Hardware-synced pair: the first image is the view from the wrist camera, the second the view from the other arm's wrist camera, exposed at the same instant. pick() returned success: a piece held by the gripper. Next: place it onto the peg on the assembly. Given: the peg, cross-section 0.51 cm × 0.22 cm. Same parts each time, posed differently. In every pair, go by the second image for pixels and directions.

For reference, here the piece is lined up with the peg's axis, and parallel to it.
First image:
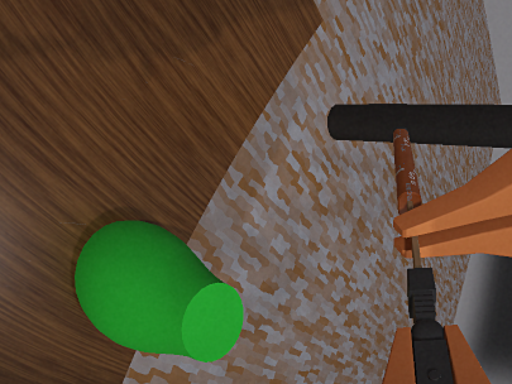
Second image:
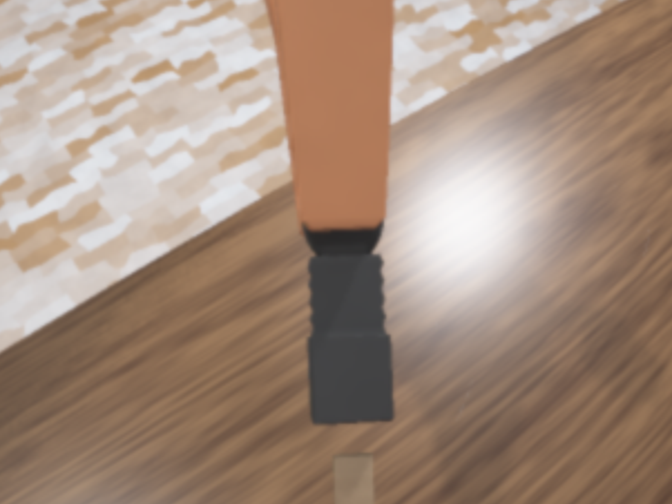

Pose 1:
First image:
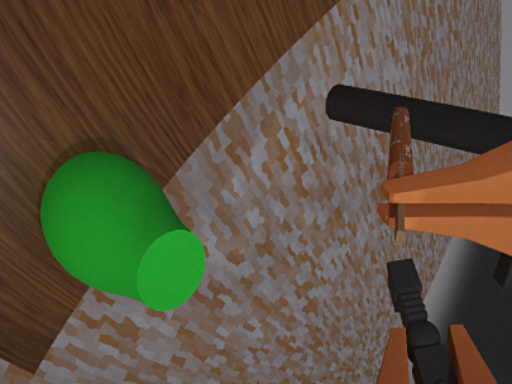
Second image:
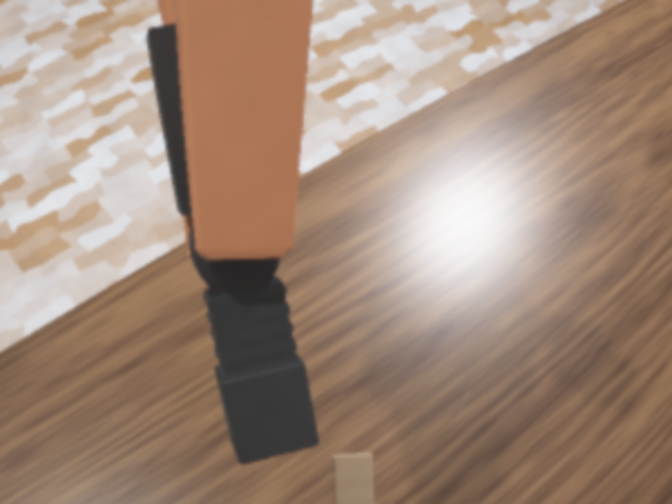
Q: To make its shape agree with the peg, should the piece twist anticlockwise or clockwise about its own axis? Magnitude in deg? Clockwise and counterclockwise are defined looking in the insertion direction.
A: 11° clockwise
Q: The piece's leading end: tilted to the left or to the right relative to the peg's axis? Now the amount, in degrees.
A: 7° right
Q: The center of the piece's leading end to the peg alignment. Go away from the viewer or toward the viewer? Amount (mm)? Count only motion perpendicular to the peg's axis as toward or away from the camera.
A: 2.2 mm away
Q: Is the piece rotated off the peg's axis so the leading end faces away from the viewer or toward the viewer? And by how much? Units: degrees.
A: 15° away
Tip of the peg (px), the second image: (352, 455)
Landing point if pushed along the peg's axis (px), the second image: (275, 461)
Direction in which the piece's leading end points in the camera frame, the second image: [0.17, 0.97, 0.19]

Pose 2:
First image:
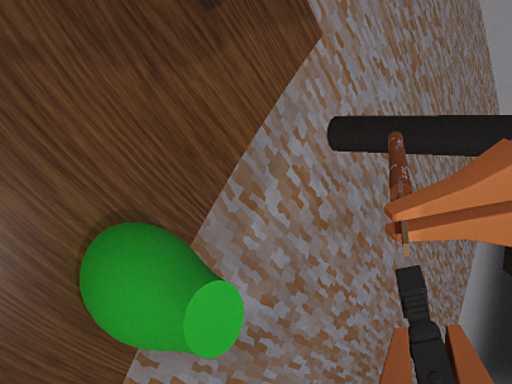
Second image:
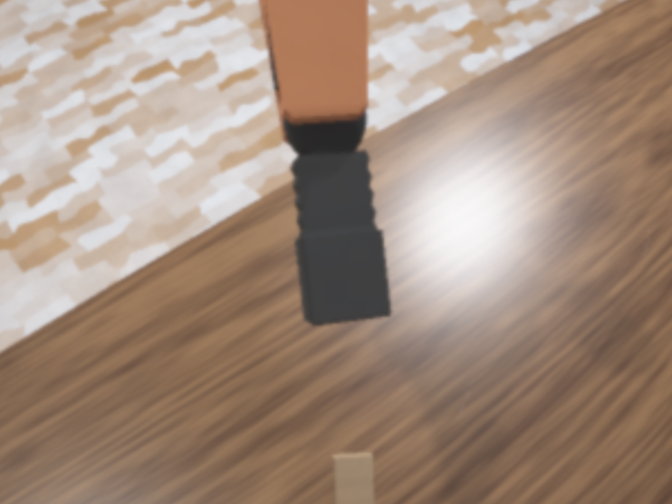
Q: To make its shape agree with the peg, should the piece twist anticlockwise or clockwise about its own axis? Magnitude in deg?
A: 6° clockwise
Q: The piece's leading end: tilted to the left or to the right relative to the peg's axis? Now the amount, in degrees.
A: 4° right
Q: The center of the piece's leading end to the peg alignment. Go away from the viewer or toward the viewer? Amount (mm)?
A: 0.0 mm
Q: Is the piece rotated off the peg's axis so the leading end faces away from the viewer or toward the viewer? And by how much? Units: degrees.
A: 6° away
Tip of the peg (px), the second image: (352, 455)
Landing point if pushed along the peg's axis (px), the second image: (352, 455)
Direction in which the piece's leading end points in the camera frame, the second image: [0.11, 0.99, 0.03]

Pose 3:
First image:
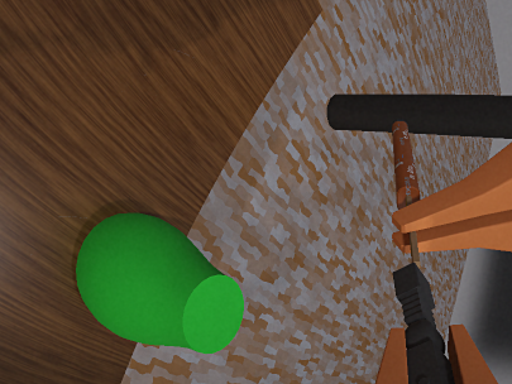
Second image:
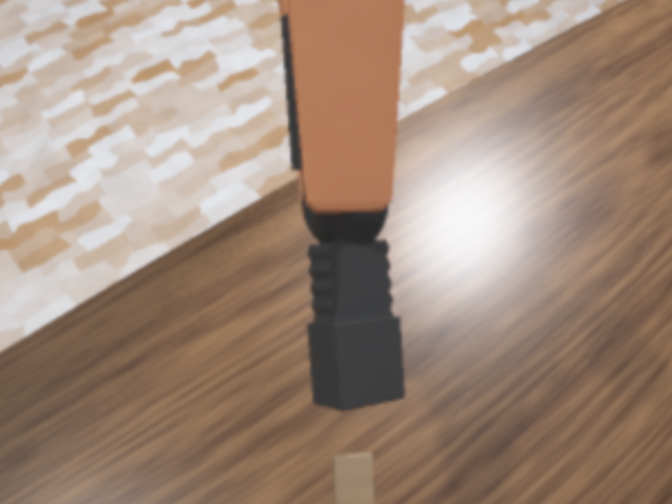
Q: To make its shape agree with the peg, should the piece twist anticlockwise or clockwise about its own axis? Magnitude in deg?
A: 28° clockwise
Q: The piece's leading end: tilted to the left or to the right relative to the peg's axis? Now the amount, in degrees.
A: 2° right
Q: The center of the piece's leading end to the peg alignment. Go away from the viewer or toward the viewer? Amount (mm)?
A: 2.3 mm toward
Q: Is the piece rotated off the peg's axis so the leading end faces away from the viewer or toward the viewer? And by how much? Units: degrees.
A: 4° away
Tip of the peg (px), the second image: (352, 455)
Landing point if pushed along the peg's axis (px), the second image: (360, 451)
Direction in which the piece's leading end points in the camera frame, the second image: [0.07, 1.00, 0.00]

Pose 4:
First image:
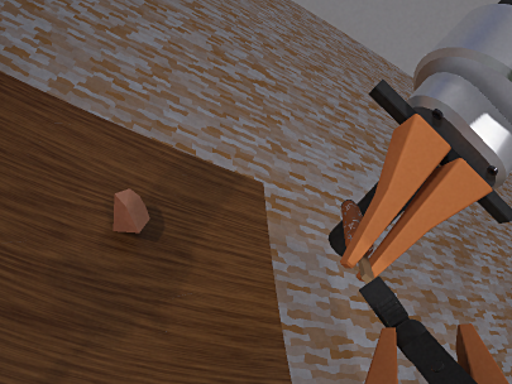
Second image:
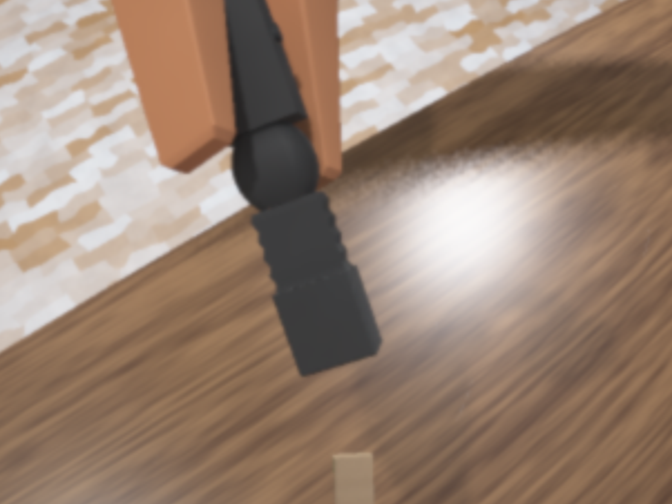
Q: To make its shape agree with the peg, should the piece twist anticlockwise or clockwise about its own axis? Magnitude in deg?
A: 15° anticlockwise
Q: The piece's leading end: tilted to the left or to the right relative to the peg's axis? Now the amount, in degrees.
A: 17° right
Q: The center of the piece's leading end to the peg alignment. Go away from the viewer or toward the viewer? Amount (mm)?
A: 1.0 mm away
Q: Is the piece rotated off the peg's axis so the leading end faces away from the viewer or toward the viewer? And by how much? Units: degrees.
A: 6° away
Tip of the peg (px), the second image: (352, 455)
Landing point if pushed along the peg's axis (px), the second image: (346, 456)
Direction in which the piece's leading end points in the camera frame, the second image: [0.33, 0.94, 0.02]
